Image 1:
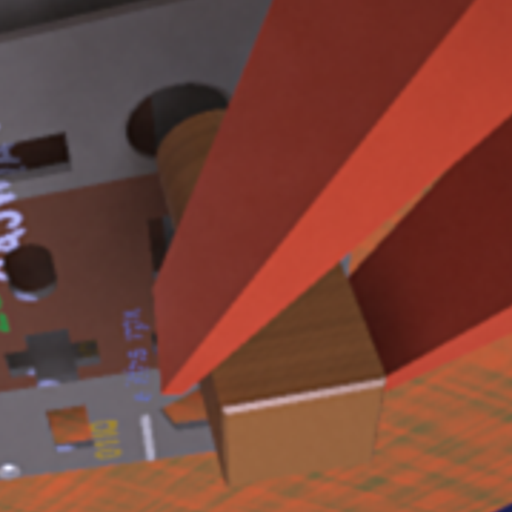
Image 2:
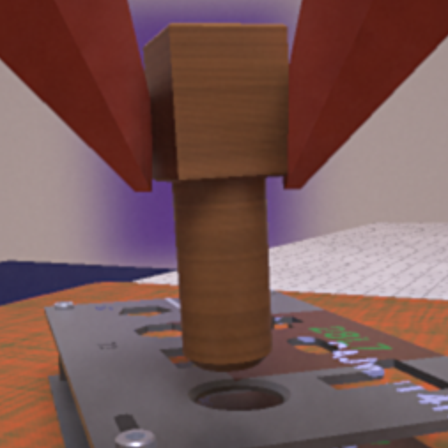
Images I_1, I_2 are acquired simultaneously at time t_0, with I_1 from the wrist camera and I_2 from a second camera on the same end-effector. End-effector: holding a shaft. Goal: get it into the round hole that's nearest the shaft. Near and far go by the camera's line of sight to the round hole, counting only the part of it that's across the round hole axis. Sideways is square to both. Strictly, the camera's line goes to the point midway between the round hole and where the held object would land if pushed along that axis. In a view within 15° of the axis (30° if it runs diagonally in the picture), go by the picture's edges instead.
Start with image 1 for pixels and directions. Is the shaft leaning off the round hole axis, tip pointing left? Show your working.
Tip at (205, 142)
50 mm back along its center line: (296, 422)
If it were straight, that would be at (274, 431)
The difference has a component of 22.4 px right
At about 8.92 px/mm, that's 22.4 / 8.92 = 2.5 mm
Its tail end leans asin(2.5 / 50) = 3° that way, so its tip points left
Final answer: Yes

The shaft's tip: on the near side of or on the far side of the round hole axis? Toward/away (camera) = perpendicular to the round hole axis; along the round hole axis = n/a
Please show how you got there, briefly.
Image 1: tip at (205, 142), round hole at (178, 129)
Image 2: tip at (228, 361), round hole at (239, 393)
Let g be the gap along the axis, d the offset away from image 1's camera, and s the offset to the right in image 1
s ≈ 3.3 mm
In image 1 it looks 2.9 mm out along the axis: 0.7 g + 0.72 d - 0.01 s = 2.9
In image 2 it looks 5.3 mm out along the axis: 0.95 g + 0.28 d - 0.14 s = 5.3
Solving: g = 6.8 mm, d = -2.6 mm
Final answer: Near side
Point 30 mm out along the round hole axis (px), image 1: (212, 279)
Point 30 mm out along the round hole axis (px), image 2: (237, 222)
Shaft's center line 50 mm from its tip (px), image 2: (211, 50)
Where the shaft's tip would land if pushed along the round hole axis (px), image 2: (228, 400)
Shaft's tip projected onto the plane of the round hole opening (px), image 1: (198, 110)

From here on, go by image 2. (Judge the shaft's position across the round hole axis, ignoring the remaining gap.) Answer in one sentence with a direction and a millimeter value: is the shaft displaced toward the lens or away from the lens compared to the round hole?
It is displaced 3.7 mm toward the lens.

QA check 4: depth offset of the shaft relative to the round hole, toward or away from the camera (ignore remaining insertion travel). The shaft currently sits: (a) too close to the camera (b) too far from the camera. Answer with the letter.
a
